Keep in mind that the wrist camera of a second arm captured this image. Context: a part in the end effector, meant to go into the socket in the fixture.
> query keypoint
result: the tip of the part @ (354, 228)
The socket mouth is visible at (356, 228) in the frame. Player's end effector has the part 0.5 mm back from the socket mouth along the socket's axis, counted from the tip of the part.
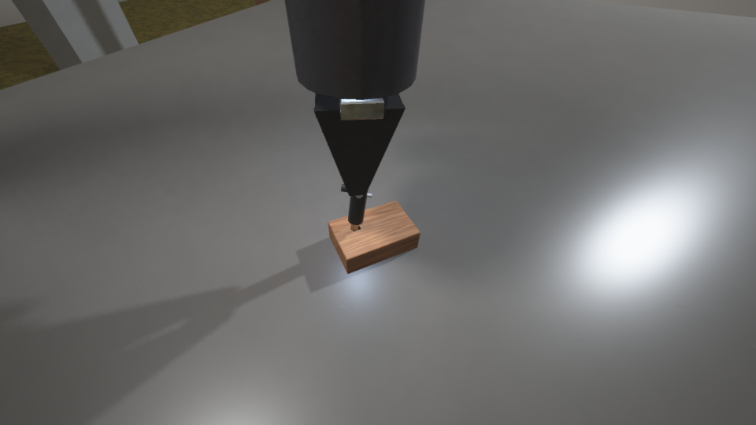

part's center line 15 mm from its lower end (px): (356, 211)
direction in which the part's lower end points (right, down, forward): [-0.14, 0.73, 0.67]
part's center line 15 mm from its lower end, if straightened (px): (353, 212)
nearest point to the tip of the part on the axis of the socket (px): (356, 227)
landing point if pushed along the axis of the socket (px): (354, 229)

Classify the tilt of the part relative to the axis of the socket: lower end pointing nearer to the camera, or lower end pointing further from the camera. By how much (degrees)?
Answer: 2° nearer

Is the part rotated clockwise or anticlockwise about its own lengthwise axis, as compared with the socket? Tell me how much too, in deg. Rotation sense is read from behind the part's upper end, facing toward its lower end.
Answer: Hard to tell from this view: probably between 43° clockwise and 3° clockwise. A closer look or another angle would help.

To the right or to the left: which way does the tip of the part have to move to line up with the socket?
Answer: right

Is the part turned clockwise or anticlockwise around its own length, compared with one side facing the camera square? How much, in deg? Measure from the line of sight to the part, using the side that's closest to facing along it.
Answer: Can't tell exactly from this view: probably between 10° clockwise and 30° anticlockwise. I'd look again from closer, or from another side.

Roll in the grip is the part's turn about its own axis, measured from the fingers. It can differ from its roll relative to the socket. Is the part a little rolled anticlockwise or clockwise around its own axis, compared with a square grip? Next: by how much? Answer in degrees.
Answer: Unclear from this view: somewhere between 17° clockwise and 23° anticlockwise. A closer look or another angle would help.

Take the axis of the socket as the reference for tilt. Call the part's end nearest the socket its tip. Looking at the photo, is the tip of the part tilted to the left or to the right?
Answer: To the left.

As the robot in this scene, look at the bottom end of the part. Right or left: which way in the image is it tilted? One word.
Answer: left
